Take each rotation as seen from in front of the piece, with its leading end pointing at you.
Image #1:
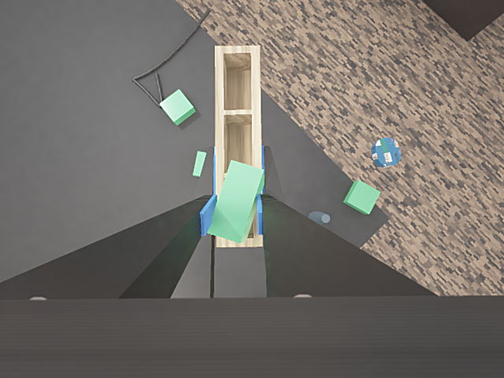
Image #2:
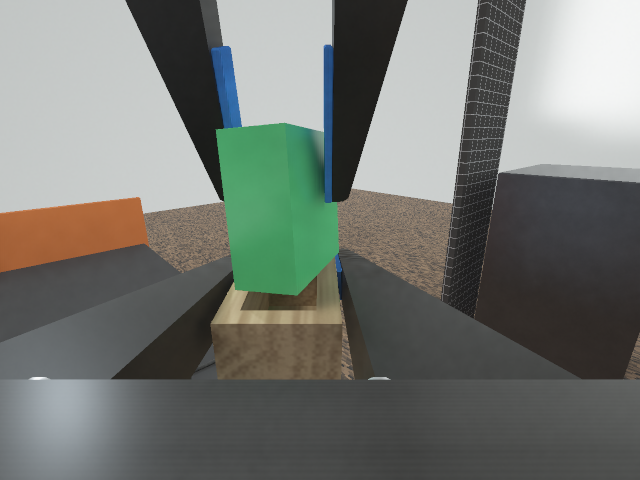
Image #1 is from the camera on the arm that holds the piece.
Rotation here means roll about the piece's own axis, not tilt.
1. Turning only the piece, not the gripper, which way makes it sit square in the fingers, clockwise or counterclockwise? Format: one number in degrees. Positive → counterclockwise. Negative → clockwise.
-18
